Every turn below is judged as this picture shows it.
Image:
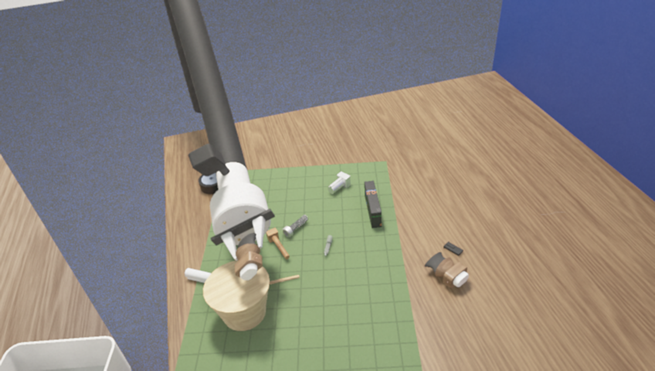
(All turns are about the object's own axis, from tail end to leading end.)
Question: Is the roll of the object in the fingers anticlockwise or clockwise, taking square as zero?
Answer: Anticlockwise
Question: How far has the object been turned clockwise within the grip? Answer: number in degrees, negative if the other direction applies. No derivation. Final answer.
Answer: -28
